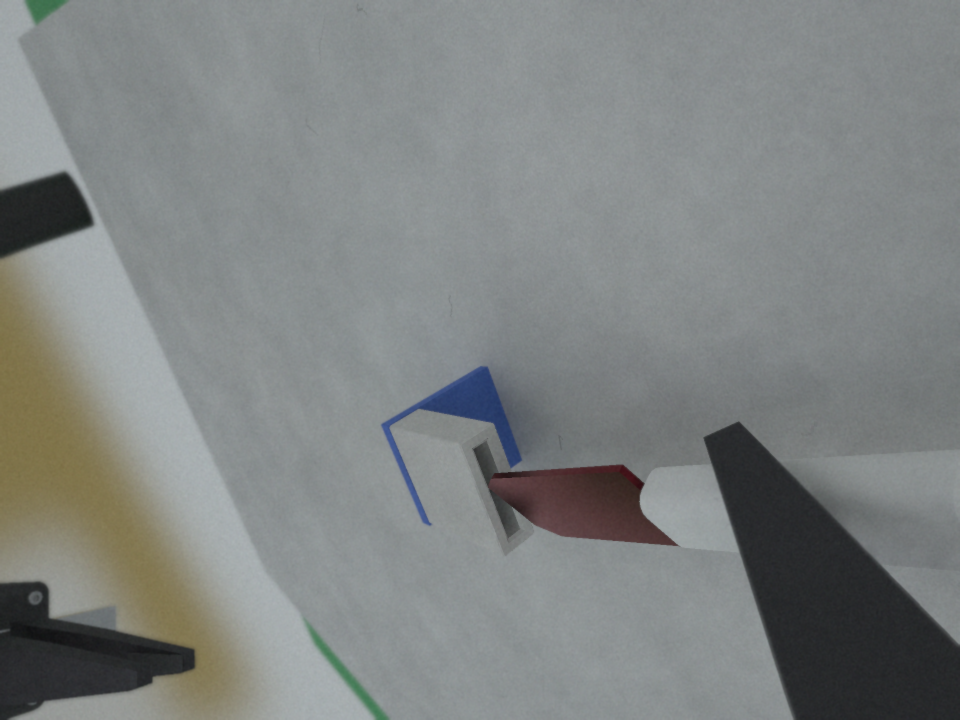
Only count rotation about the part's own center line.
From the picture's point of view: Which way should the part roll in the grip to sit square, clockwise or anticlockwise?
Clockwise

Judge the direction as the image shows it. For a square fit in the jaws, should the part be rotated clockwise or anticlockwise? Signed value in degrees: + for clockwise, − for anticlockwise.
10.3

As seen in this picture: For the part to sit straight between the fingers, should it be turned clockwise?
Yes
